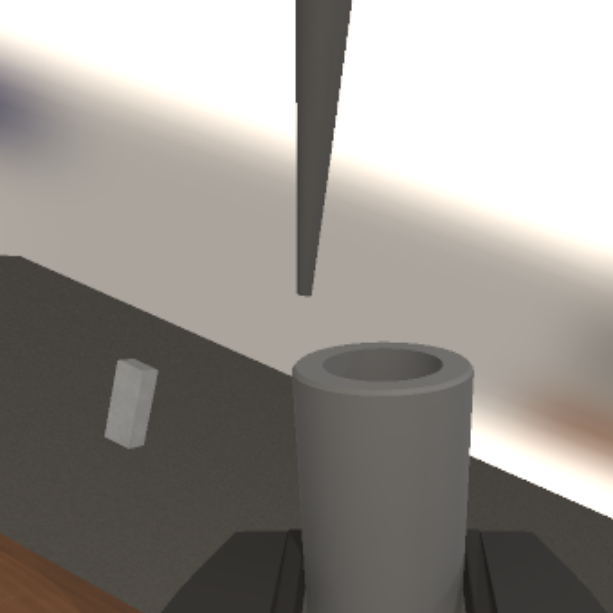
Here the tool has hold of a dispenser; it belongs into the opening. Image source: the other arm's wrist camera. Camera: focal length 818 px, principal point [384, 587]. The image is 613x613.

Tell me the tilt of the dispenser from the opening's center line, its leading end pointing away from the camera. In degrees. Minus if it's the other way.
-2

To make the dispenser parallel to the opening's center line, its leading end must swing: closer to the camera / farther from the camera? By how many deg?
farther, 2°

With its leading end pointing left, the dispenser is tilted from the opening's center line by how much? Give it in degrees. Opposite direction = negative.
+7

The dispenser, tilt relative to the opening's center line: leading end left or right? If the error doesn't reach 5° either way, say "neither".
left

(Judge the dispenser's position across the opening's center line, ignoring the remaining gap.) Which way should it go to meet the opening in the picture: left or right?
Right

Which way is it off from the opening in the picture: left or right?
Left

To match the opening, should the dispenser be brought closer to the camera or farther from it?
Closer

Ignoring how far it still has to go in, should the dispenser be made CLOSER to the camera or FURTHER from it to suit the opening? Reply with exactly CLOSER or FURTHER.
CLOSER

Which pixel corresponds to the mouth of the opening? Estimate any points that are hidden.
[382, 363]

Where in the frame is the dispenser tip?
[304, 294]

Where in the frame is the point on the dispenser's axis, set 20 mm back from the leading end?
[320, 57]

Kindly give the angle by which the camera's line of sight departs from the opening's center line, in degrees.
75°

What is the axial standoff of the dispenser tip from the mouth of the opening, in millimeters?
4.9 mm

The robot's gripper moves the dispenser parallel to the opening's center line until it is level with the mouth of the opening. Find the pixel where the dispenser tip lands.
[306, 344]
